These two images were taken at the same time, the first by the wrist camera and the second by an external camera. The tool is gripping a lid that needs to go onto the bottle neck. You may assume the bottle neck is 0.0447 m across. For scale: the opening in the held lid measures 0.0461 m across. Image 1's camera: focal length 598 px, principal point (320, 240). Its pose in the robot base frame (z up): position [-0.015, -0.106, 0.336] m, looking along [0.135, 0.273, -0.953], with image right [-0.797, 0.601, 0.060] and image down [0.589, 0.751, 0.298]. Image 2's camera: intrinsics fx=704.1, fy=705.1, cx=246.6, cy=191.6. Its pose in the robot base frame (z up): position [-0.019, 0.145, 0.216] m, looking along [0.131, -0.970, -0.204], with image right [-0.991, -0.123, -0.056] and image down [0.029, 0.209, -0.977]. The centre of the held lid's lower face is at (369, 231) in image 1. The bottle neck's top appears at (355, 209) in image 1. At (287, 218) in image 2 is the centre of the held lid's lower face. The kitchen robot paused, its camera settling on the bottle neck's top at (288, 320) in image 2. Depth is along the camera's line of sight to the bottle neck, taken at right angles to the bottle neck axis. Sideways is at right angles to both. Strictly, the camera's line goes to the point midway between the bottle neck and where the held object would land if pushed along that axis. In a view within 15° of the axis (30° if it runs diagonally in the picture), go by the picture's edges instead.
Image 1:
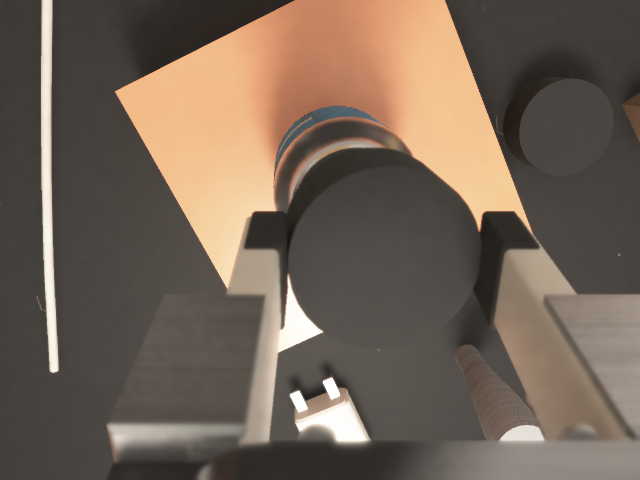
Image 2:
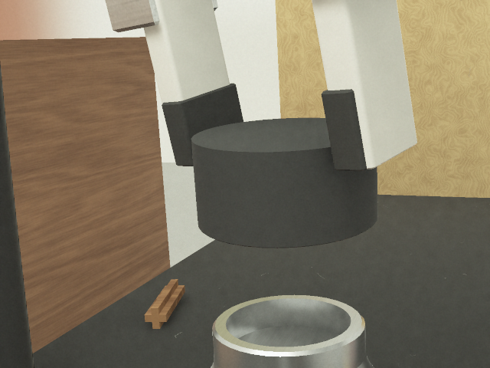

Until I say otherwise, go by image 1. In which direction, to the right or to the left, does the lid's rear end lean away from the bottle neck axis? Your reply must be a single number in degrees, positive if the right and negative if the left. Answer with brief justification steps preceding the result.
Leading end at (369, 231)
20 mm back along its center line: (382, 256)
If it were straight, that would be at (379, 253)
The difference has a component of 1.1 px to the right
At about 3.77 px/mm, that's 1.1 / 3.77 = 0.3 mm
Its rear end leans asin(0.3 / 20) = 1° that way, so its leading end points to the left
Answer: 1
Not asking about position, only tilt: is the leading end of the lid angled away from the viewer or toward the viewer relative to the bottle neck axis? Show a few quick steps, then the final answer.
If it were straight, the lid would be seen about 18° from end-on
It's seen about 21° from end-on
Its rear end leans 21 - 18 = 3° away from the viewer, so its leading end points toward the viewer
Answer: toward
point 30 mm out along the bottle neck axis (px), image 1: (367, 234)
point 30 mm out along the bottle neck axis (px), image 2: (283, 221)
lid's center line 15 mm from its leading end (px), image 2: (284, 167)
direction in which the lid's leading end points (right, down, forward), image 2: [0.06, 0.97, 0.26]
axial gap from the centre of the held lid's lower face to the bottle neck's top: 30.8 mm
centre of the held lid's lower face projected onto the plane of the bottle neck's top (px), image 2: (291, 320)
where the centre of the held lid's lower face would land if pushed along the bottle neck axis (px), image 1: (357, 206)
